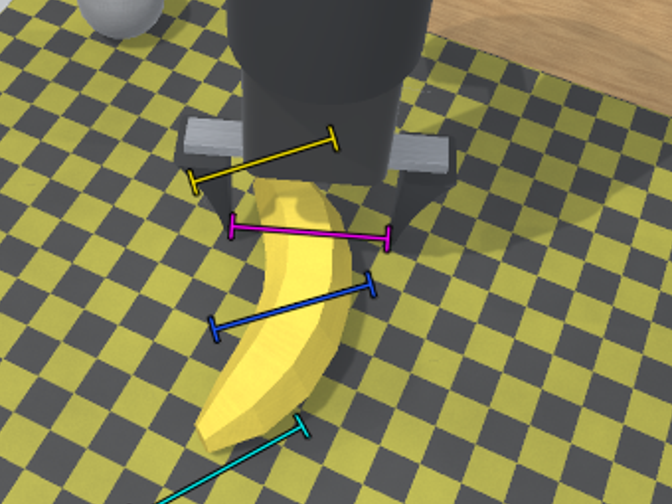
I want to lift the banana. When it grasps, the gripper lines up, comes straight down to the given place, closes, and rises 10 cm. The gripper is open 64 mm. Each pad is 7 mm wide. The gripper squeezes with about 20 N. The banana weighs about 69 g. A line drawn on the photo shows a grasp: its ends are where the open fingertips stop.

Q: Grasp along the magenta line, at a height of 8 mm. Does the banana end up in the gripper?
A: Yes
